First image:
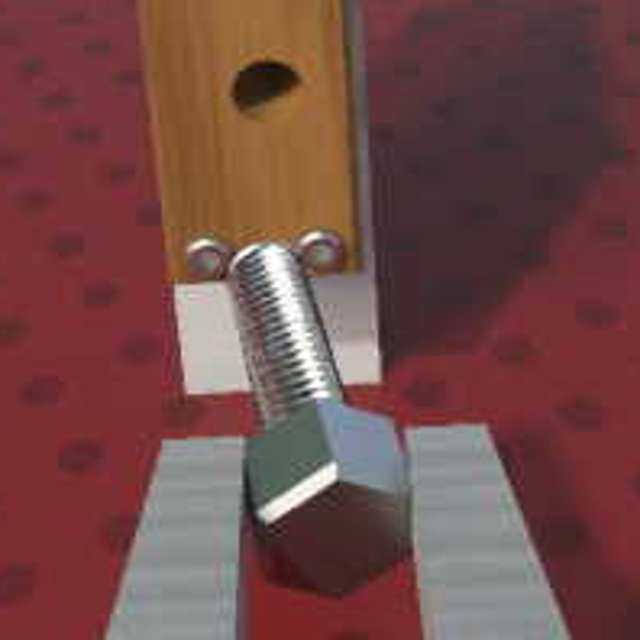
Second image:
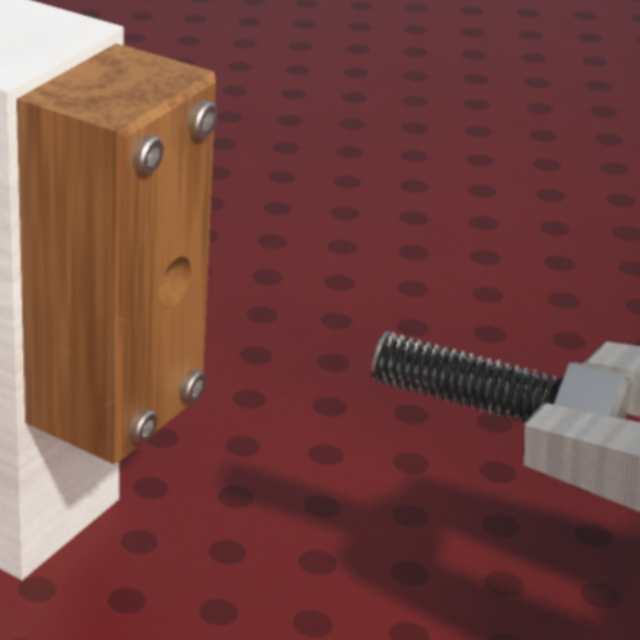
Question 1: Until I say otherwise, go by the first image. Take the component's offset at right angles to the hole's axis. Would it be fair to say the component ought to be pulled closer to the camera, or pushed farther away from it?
pushed
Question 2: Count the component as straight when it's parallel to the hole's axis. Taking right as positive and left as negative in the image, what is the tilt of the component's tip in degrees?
-10°
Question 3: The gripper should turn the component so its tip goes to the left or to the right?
So the tip goes to the right.
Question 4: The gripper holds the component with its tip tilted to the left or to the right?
The tip is tilted to the left.
